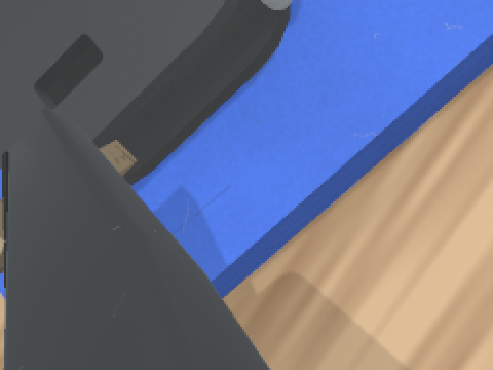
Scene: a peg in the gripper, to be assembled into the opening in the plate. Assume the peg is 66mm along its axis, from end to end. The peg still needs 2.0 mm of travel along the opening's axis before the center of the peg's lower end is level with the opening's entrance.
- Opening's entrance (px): [67, 71]
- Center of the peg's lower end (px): [101, 175]
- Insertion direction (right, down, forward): [0.55, 0.21, 0.81]
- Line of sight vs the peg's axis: 16°
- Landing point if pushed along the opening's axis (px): [107, 177]
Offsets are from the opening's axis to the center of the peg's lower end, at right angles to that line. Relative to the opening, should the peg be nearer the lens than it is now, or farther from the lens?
Farther
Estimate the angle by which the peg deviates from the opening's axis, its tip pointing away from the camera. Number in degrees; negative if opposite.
+21
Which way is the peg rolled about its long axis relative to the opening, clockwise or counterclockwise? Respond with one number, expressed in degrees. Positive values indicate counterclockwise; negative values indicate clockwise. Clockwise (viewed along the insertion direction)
+2
